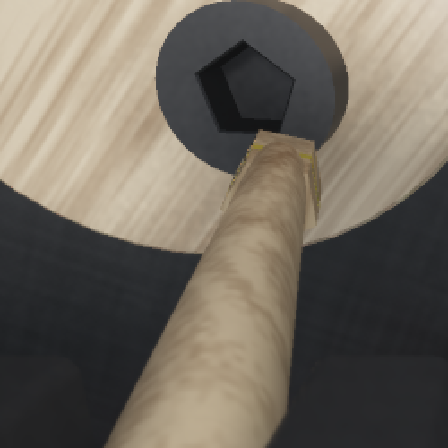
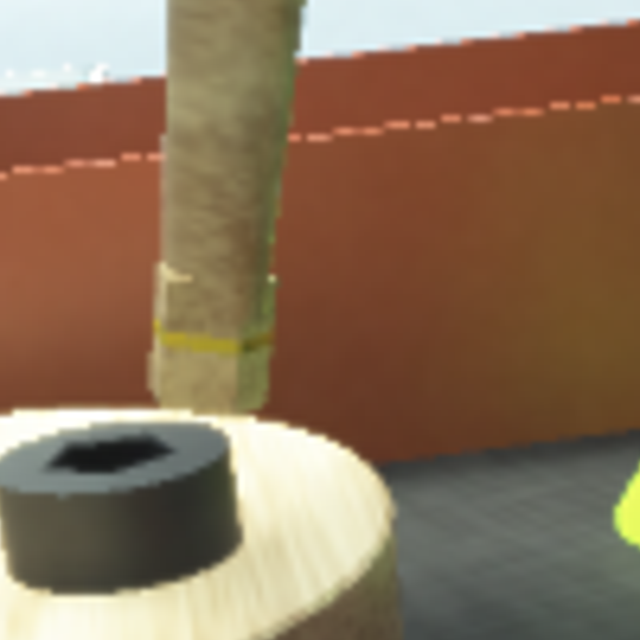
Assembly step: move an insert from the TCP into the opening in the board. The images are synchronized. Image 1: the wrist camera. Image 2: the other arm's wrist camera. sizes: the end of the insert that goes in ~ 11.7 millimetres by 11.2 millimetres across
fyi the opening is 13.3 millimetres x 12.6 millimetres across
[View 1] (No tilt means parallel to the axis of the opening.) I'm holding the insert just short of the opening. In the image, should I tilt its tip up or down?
Down
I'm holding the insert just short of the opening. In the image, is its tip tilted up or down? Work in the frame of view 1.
Up
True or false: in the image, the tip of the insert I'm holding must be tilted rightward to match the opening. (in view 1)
True
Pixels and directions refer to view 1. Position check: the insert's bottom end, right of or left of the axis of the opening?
right
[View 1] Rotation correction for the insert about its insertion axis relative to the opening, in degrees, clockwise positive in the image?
+23
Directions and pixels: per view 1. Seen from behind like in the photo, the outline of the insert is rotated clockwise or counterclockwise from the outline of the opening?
counterclockwise
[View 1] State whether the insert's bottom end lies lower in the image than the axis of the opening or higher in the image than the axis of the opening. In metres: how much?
lower, 0.0095 m
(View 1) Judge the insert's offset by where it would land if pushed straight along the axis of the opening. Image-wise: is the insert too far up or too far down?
Too far down
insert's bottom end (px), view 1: [282, 166]
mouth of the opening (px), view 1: [246, 92]
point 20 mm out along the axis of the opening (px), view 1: [189, 120]
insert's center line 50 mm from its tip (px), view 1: [214, 405]
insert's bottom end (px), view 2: [204, 402]
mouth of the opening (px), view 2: [109, 453]
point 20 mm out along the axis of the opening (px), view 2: [76, 250]
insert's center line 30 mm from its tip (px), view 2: [229, 71]
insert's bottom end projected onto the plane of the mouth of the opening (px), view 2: [210, 451]
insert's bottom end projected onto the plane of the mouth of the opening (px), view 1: [291, 158]
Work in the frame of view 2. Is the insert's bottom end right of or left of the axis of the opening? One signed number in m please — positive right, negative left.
0.0102
